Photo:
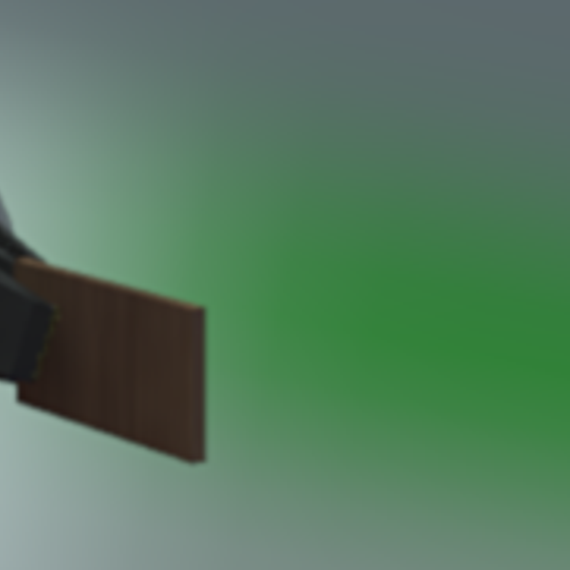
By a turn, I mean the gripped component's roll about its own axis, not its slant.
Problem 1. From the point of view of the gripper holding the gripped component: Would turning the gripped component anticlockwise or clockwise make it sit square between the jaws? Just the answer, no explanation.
anticlockwise
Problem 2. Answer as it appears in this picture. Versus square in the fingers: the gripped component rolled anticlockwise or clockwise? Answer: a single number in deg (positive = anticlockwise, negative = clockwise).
20
